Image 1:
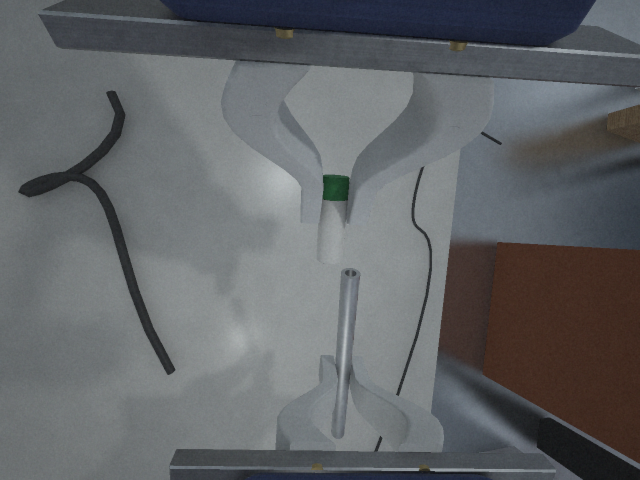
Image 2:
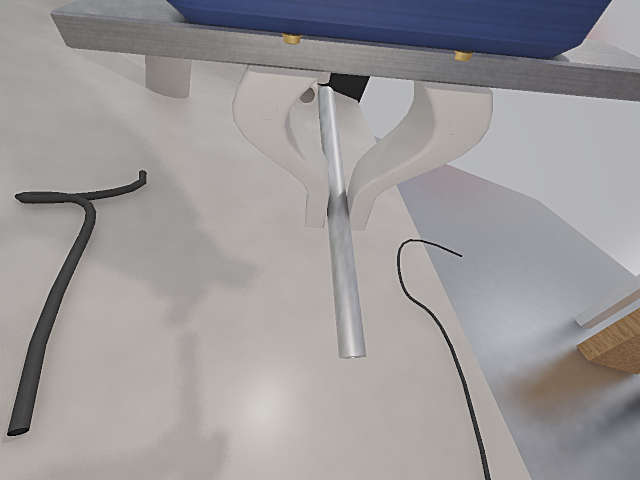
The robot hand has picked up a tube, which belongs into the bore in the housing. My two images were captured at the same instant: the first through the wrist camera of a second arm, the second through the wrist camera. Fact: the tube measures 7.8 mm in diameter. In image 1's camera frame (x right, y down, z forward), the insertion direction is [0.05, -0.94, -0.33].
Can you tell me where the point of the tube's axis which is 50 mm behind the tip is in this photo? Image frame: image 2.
(334, 179)
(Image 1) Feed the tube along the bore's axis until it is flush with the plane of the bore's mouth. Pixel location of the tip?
(351, 263)
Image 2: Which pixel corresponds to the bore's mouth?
(306, 94)
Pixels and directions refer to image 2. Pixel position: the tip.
(325, 94)
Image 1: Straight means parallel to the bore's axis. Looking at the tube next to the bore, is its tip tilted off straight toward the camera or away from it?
Its tip is tilted off toward the camera.
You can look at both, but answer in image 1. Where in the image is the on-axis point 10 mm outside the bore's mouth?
(327, 281)
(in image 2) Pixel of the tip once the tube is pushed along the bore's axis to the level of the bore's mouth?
(325, 89)
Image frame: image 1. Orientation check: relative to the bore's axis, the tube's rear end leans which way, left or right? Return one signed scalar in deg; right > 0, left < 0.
+1
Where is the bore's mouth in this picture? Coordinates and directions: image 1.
(329, 259)
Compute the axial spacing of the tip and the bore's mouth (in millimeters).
4 mm
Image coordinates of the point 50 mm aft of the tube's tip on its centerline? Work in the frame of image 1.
(343, 358)
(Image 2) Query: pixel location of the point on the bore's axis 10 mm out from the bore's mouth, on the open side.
(306, 106)
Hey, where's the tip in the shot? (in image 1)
(350, 273)
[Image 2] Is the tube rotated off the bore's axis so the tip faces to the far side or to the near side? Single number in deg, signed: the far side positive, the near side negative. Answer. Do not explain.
-8
